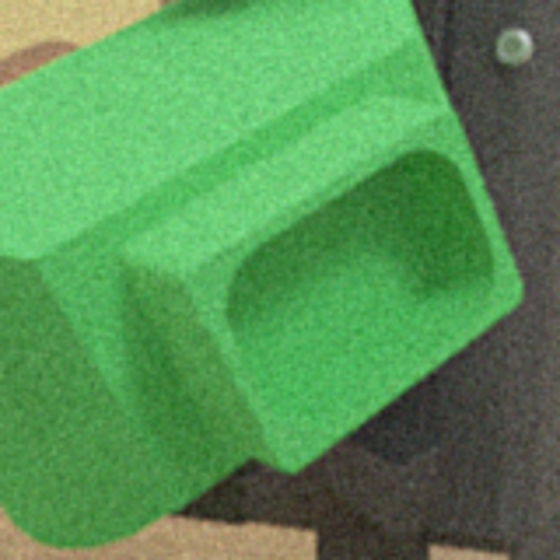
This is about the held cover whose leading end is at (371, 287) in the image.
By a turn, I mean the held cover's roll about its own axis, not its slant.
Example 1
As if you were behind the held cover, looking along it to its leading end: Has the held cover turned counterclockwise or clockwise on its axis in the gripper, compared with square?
clockwise

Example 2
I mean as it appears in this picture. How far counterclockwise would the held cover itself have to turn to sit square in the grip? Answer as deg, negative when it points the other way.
-28
